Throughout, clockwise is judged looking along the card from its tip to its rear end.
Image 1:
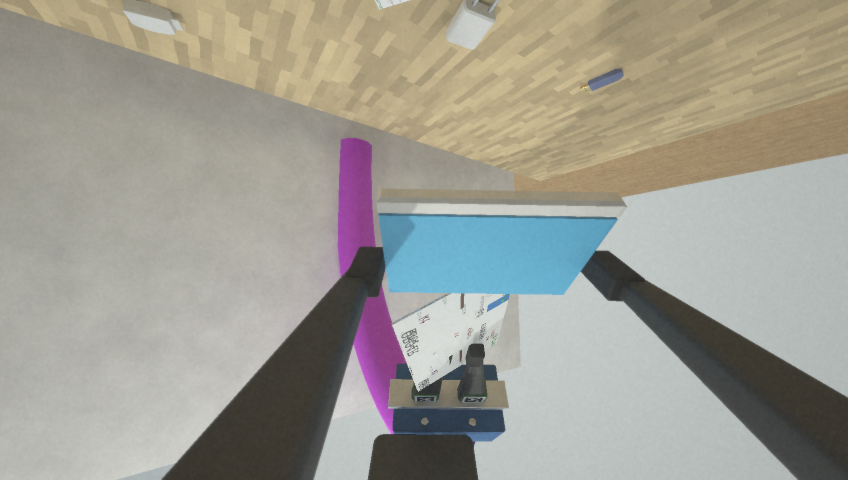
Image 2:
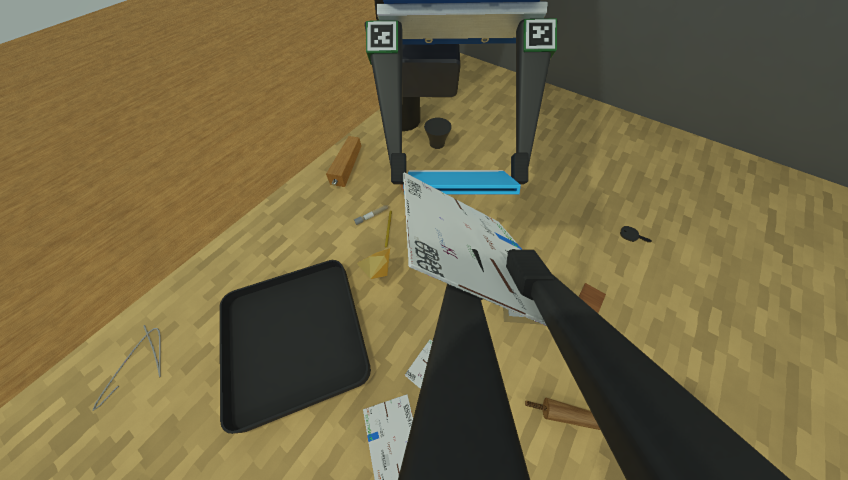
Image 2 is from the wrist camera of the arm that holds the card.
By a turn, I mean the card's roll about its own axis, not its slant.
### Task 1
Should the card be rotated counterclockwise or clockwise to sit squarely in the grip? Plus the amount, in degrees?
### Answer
Clockwise, 29 deg
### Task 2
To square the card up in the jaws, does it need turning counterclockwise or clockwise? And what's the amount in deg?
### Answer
Clockwise, 29 deg
